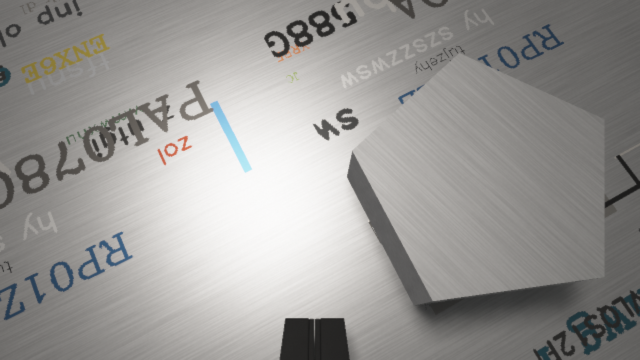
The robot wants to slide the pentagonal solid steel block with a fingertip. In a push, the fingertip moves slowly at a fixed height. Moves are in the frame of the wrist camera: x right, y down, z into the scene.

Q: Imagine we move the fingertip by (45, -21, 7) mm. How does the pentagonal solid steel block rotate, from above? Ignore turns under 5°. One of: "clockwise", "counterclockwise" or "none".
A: counterclockwise

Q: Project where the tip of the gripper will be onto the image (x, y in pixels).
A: (475, 251)

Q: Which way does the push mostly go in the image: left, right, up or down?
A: right

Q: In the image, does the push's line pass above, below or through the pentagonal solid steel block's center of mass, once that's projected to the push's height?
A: Below it
